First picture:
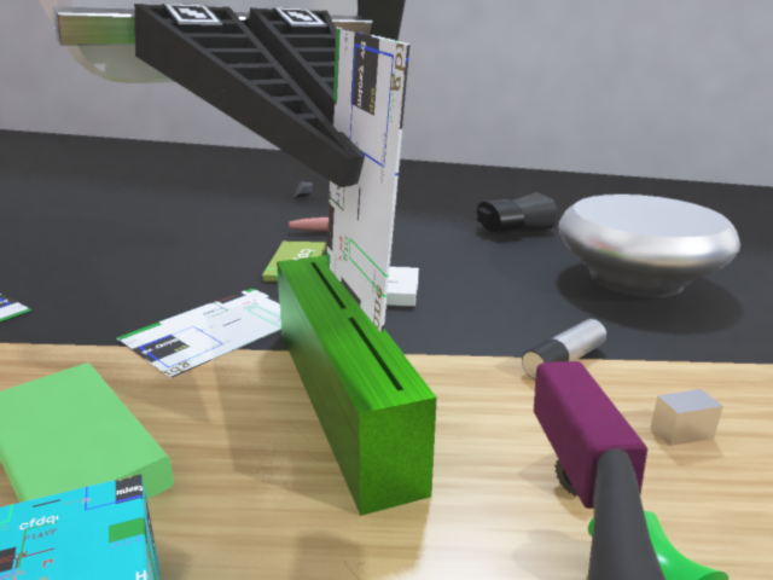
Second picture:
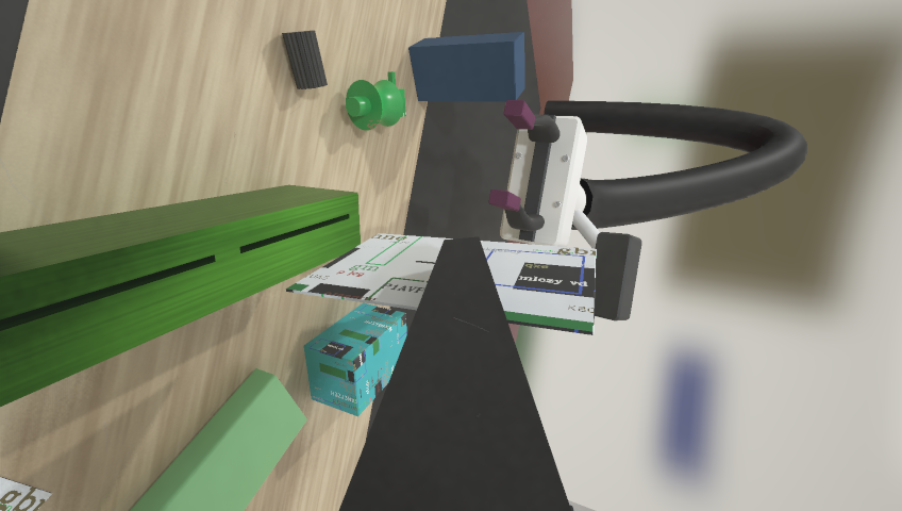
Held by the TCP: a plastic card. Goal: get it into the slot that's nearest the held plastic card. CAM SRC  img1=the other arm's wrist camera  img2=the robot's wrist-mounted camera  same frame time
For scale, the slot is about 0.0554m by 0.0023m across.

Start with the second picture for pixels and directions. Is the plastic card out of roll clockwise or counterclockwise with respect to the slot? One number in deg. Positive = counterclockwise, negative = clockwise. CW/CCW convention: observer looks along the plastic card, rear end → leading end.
4
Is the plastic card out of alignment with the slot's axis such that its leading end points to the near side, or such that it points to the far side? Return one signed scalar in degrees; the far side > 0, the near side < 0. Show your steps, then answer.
Leading end at (339, 257)
50 mm back along its center line: (473, 270)
If it were straight, that would be at (470, 282)
The difference has a component of 1.7 px to the far side
At about 1.0 px/mm, that's 1.7 / 1.0 = 1.7 mm
Its rear end leans asin(1.7 / 50) = 2° that way, so its leading end points to the near side
Final answer: -2
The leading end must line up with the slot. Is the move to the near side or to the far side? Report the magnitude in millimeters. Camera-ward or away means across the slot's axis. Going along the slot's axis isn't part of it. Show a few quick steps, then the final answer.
The second picture: leading end at (339, 257), slot at (303, 230)
The first picture: leading end at (351, 295), slot at (372, 350)
Let g be the gap along the axis, d the offset away from the second picture's camera, and s the offset downward in the second picture
s ≈ 7.6 mm
In the second picture it looks 13.4 mm out along the axis: 0.73 g + 0.68 d - 0.02 s = 13.4
In the first picture it looks 19.4 mm out along the axis: 0.86 g - 0.5 d + 0.03 s = 19.4
Solving: g = 20.9 mm, d = -2.5 mm
Final answer: Far side, 2.5 mm
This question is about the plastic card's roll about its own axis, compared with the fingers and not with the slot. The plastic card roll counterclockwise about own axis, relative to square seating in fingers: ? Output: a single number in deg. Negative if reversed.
-13
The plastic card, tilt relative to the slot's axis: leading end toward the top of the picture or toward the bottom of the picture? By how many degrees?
Down, 4°
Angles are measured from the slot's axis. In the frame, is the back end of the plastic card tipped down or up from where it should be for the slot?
up
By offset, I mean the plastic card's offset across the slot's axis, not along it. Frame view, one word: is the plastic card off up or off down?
down
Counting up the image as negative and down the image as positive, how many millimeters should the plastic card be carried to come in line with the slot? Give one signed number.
-7.6 mm
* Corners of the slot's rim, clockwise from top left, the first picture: (347, 318), (353, 317), (403, 389), (397, 390)
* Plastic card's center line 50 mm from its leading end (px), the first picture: (360, 156)
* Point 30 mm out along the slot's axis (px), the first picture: (372, 274)
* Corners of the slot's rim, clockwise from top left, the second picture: (239, 246), (348, 213), (349, 218), (241, 253)
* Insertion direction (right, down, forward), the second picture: [-0.92, -0.15, 0.37]
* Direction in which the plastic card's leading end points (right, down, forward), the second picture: [-0.94, -0.08, 0.33]
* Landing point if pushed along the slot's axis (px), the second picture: (295, 249)
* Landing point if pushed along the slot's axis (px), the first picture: (352, 346)
